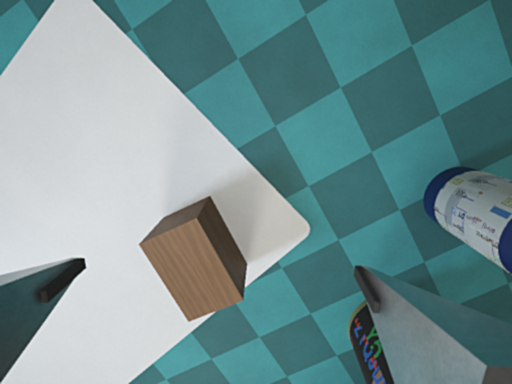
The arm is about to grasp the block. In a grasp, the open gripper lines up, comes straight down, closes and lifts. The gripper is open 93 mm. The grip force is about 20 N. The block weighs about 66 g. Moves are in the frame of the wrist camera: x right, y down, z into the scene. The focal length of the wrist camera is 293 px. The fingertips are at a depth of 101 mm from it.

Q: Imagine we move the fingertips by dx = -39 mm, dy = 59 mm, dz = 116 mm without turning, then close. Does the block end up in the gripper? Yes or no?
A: No

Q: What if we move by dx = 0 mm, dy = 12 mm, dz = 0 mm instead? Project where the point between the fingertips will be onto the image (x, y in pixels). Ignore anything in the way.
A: (218, 301)

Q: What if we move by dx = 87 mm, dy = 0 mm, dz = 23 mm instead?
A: (429, 252)
